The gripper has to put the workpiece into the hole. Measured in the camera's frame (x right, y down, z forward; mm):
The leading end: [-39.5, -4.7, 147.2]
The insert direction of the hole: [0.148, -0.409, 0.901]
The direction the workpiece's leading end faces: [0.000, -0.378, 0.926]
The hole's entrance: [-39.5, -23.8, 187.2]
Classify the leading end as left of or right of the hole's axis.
Right

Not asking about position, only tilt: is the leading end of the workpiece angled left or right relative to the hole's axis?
Left

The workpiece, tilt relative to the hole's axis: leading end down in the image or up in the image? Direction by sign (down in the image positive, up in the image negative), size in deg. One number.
2

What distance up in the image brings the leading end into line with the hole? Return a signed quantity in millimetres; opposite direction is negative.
0.9
